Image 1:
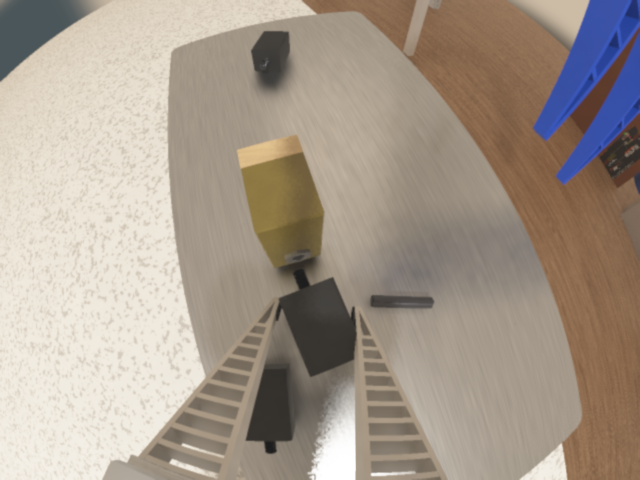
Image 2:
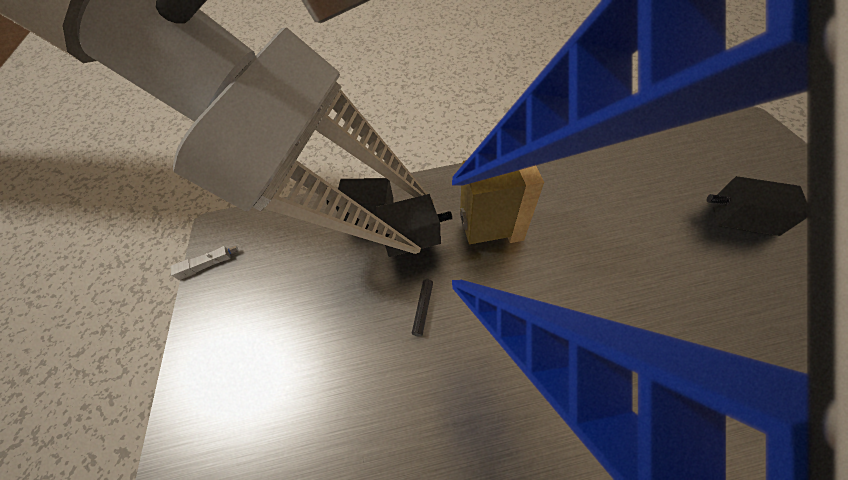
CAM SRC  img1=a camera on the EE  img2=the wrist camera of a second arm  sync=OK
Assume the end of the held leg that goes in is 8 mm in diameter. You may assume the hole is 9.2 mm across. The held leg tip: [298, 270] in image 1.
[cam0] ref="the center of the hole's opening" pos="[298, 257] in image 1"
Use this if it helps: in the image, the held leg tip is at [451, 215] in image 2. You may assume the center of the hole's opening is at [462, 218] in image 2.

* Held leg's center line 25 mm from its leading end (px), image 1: [313, 308]
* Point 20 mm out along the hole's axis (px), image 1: [307, 287]
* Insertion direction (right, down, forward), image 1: [-0.30, -0.90, 0.32]
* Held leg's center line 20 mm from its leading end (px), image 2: [428, 220]
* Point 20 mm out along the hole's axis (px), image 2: [439, 223]
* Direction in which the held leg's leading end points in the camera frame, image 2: [0.96, -0.25, 0.10]
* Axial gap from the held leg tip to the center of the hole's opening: 9 mm
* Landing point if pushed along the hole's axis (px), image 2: [461, 213]
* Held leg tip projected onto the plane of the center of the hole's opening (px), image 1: [294, 256]

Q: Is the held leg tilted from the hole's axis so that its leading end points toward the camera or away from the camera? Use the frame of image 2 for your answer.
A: Away

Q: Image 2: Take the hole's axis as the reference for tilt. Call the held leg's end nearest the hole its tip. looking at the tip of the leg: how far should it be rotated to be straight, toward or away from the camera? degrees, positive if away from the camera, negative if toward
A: -3°

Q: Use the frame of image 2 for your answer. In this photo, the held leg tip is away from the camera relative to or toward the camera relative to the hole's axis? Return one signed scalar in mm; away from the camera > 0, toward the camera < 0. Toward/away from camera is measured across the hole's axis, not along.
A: -2

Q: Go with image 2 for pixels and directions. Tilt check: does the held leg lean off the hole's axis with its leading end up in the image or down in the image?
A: Up

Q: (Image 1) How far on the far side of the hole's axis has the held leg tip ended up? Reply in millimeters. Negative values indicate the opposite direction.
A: -5

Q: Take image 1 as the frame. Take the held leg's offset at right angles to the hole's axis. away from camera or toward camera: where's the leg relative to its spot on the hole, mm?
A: toward camera, 5 mm

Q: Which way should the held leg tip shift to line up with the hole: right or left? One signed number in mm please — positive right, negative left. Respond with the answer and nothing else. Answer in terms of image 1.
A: 3

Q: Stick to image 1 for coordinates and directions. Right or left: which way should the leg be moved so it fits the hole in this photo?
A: right
